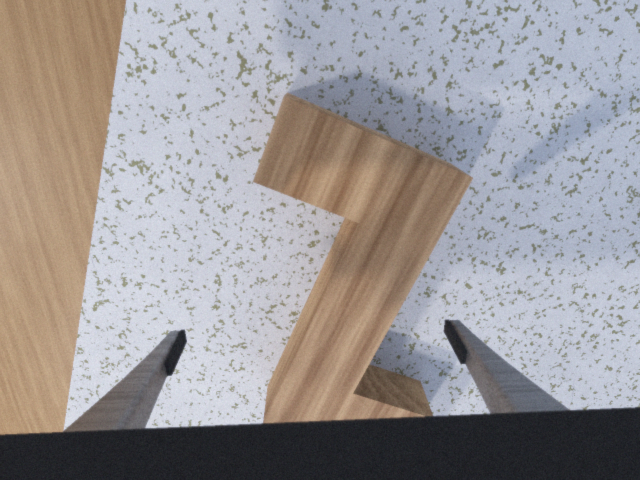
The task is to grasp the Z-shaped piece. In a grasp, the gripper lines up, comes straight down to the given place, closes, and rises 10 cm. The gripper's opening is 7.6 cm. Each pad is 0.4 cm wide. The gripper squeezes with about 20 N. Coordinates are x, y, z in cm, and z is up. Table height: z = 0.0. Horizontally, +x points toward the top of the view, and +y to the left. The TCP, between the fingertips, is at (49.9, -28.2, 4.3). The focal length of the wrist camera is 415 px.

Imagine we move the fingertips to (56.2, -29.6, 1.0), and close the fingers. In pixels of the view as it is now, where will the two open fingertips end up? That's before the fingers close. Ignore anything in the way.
(235, 104) and (477, 96)

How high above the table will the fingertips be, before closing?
1.0 cm

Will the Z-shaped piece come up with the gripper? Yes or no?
No

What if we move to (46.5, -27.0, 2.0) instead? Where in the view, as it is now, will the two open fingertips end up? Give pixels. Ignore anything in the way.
(182, 374) and (384, 366)

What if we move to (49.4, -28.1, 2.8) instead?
(198, 322) and (426, 314)

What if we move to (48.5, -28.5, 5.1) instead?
(196, 392) and (456, 381)

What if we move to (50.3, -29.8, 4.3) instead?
(242, 324) and (500, 314)

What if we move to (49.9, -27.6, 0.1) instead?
(200, 271) and (395, 264)

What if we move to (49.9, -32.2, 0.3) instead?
(318, 272) and (514, 265)

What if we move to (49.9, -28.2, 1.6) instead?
(206, 290) and (420, 282)
